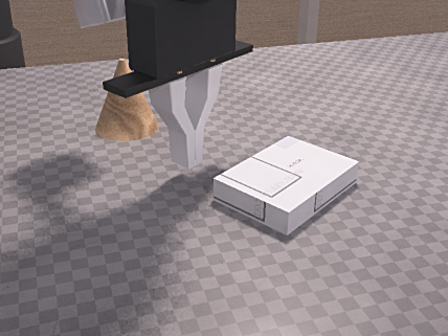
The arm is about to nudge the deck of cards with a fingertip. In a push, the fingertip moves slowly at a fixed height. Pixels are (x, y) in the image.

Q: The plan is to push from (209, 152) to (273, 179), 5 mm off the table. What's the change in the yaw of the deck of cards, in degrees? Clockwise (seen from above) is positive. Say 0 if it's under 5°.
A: 0
